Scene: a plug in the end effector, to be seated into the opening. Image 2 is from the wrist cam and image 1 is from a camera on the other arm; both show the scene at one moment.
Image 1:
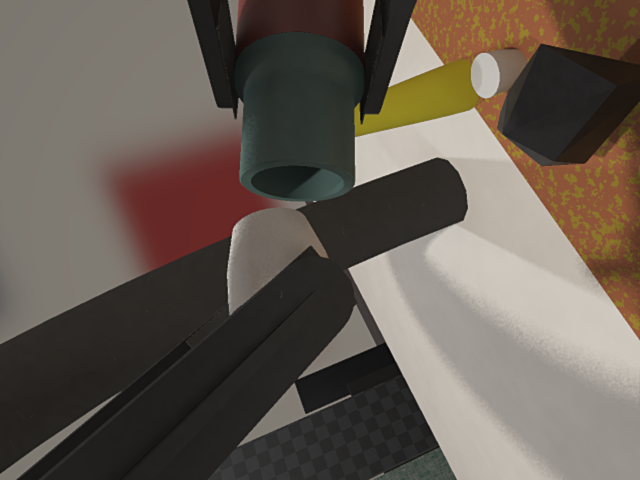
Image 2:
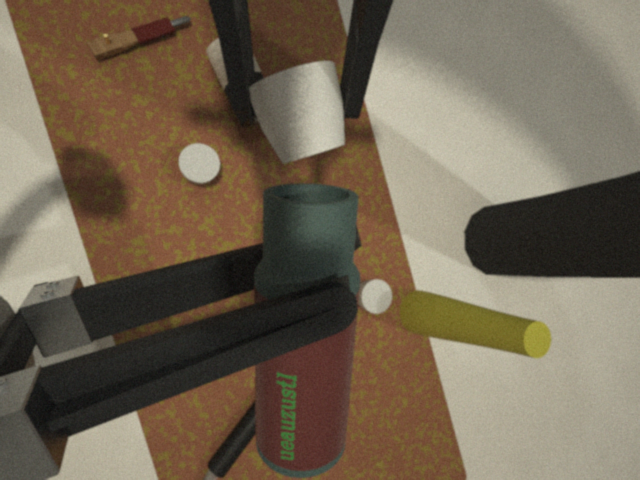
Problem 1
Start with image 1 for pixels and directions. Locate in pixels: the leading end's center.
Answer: (270, 229)
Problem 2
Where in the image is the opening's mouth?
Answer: (297, 184)
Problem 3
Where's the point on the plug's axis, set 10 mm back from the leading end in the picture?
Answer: (276, 260)
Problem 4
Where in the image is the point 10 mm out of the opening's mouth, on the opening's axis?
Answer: (297, 216)
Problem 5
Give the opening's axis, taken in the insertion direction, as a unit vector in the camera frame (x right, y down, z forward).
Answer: [0.01, -0.98, 0.21]
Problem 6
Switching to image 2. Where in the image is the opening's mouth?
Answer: (311, 192)
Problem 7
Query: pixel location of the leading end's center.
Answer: (313, 154)
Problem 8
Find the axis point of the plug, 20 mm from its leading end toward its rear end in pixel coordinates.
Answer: (295, 92)
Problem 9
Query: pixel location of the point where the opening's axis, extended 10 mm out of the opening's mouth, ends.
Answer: (312, 164)
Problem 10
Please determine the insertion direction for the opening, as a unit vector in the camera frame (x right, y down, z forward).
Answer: [-0.05, 0.94, 0.34]
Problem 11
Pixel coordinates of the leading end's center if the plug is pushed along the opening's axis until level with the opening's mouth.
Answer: (311, 197)
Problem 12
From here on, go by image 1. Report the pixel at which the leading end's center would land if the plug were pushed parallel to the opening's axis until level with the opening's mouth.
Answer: (272, 180)
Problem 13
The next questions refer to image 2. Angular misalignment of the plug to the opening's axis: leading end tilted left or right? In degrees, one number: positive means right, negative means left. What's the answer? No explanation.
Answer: 20
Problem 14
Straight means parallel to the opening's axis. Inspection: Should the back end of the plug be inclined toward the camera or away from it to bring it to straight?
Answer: The back end should be inclined 7° toward the camera.
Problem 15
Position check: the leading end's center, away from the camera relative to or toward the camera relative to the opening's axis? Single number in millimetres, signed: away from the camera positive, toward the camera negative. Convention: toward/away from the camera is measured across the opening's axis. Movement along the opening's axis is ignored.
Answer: -7.8
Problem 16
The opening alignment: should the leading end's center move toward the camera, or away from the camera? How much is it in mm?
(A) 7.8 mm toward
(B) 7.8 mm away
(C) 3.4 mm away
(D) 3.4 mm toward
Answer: B
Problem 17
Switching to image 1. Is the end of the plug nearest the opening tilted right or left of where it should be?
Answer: left
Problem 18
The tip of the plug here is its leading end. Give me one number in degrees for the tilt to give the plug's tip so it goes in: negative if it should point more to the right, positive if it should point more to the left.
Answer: -12°
